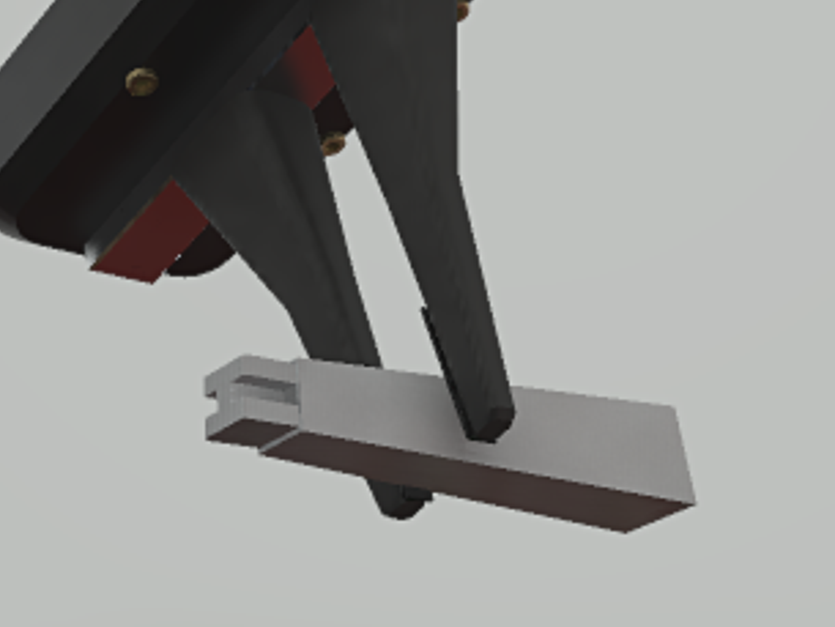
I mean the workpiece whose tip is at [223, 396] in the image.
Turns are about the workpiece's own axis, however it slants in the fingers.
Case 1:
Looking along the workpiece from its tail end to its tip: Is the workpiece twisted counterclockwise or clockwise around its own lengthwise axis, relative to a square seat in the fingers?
Counterclockwise

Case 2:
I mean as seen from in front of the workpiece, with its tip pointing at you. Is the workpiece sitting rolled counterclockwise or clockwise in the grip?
Clockwise

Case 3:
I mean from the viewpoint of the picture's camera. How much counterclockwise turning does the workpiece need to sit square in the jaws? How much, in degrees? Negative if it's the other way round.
15
